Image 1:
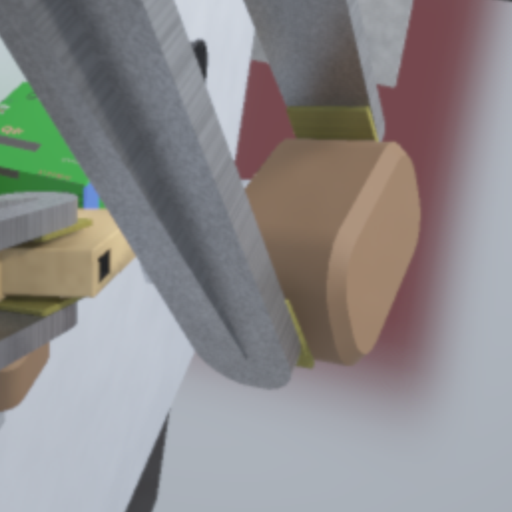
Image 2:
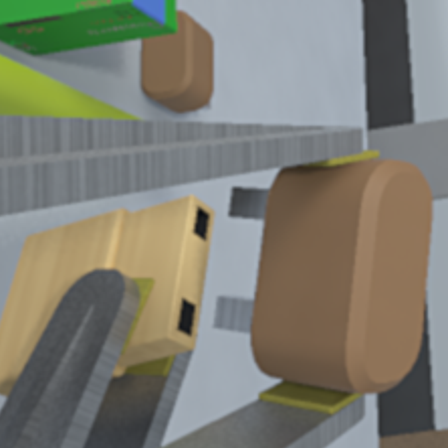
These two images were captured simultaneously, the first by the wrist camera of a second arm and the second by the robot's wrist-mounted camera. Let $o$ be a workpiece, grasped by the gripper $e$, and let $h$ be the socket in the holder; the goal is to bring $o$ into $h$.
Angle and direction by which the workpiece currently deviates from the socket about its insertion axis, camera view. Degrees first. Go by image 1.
23° counterclockwise
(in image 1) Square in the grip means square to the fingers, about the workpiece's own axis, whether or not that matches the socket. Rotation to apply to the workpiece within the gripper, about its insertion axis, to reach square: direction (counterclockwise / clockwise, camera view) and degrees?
counterclockwise, 11°
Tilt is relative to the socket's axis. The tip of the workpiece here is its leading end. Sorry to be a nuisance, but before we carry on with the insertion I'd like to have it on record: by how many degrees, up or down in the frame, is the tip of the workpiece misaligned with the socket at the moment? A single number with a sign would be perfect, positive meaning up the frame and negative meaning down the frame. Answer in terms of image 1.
+4°
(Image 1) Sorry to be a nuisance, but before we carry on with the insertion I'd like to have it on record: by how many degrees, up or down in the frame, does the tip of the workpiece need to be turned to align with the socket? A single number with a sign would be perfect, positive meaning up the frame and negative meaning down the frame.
-4°
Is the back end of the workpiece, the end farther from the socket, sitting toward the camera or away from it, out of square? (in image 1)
Toward the camera
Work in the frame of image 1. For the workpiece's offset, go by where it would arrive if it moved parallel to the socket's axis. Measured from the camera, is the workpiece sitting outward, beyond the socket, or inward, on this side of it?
Inward
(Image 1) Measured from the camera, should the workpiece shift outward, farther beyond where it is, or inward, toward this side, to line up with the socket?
Outward
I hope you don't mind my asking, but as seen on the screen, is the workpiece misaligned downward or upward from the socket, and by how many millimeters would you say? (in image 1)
Upward, 4.6 mm
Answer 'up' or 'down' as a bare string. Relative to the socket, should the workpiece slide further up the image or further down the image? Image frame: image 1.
down
